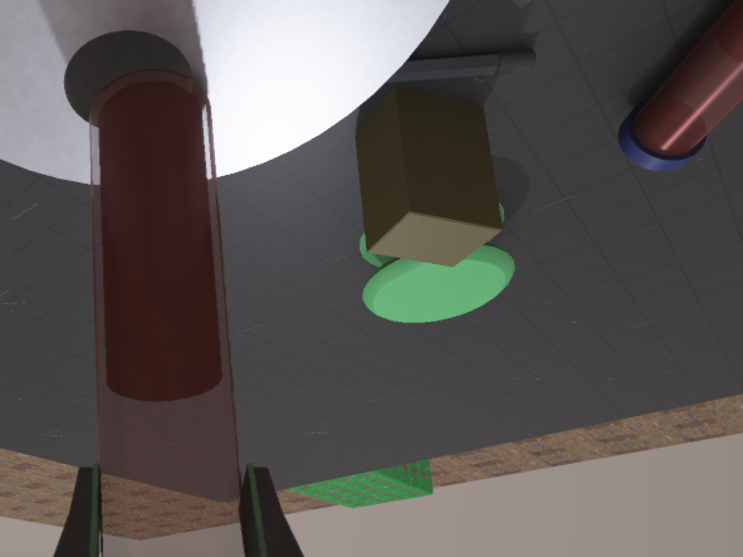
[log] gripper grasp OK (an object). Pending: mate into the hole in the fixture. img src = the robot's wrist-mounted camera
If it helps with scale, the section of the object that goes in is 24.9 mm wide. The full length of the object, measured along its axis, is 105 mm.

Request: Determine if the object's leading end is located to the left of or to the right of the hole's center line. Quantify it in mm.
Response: Right, 4 mm
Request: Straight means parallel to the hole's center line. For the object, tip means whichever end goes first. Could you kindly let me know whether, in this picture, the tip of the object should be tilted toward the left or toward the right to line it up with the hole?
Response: The tip should be tilted toward the right.
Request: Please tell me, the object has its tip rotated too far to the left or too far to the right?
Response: Too far to the left.
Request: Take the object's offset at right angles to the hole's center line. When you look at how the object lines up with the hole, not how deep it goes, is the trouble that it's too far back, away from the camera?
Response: Yes
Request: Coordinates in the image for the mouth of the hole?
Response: (128, 86)
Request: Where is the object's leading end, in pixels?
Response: (149, 115)
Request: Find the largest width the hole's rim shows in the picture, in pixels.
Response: 129 px
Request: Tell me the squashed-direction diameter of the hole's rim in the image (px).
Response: 103 px
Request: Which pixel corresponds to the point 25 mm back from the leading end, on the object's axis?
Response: (155, 222)
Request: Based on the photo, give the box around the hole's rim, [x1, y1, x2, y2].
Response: [64, 30, 192, 133]
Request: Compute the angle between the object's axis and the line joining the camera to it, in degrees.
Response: 48°
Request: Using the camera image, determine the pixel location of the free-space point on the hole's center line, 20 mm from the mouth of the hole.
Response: (128, 173)
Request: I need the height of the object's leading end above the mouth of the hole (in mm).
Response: 2 mm
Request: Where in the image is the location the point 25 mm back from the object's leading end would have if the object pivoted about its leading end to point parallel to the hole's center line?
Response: (151, 222)
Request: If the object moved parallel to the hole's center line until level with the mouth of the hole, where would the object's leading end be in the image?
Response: (149, 107)
